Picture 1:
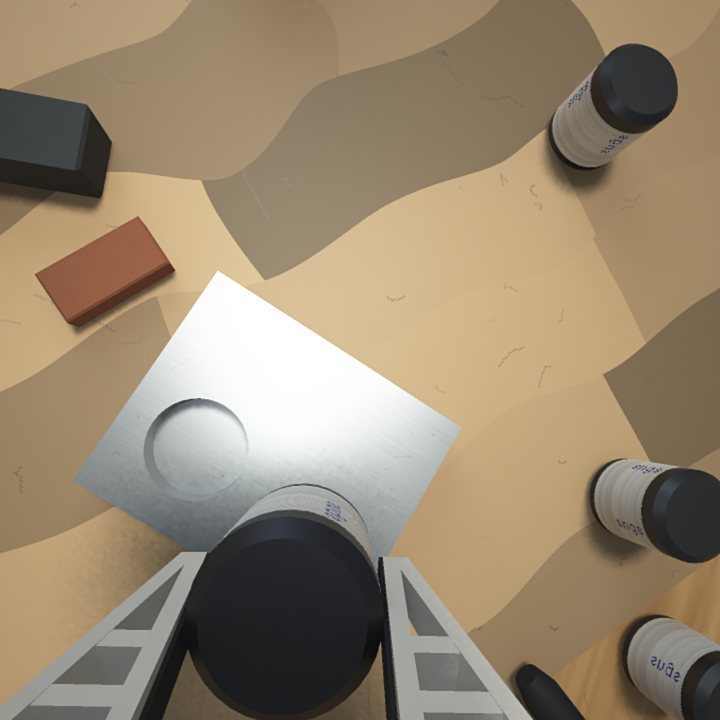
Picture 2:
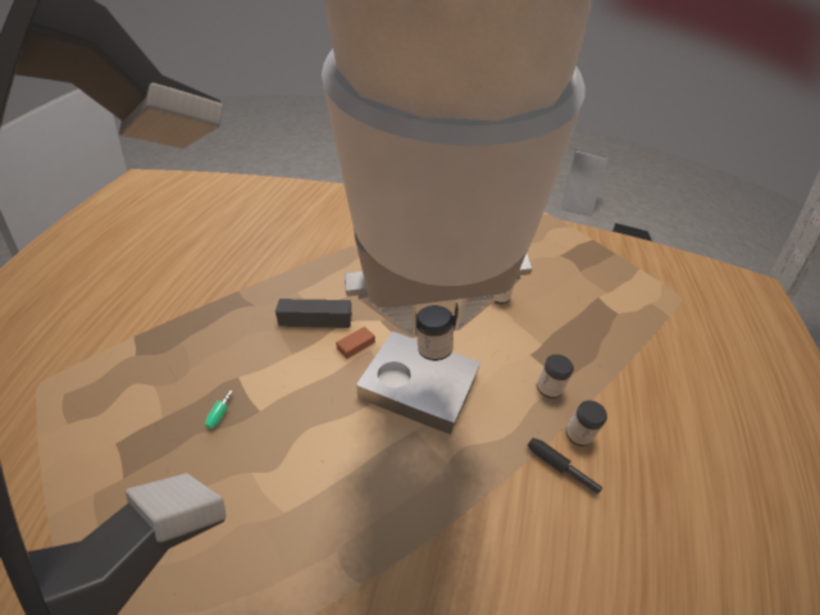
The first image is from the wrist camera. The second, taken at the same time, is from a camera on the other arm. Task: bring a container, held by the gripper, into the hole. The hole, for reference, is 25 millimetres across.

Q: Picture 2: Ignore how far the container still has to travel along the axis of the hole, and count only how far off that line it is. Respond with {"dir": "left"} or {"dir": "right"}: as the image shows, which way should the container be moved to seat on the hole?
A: {"dir": "left"}
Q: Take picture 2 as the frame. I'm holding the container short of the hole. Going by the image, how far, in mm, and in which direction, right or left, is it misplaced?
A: 27.2 mm, right
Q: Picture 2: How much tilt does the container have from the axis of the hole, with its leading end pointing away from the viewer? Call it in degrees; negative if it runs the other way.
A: 1.0
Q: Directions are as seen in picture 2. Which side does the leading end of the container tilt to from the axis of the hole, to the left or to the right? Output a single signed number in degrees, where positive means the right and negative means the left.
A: 6.4
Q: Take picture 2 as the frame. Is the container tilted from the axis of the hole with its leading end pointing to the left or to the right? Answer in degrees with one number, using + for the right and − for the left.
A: 6.4
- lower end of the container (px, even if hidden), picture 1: (303, 550)
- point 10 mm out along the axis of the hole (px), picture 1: (189, 452)
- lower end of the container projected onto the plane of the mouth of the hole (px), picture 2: (430, 386)
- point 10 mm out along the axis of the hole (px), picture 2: (394, 365)
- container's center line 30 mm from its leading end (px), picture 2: (434, 316)
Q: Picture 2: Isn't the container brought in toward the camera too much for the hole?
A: Yes
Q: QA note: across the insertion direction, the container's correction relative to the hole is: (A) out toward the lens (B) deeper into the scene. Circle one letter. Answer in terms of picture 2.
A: B
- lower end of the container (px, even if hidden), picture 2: (435, 349)
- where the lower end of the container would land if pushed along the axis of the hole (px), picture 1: (297, 505)
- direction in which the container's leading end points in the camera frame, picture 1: [-0.03, 0.09, 1.00]
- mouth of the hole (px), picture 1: (196, 449)
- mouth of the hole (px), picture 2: (394, 374)
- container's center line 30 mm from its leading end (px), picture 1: (283, 623)
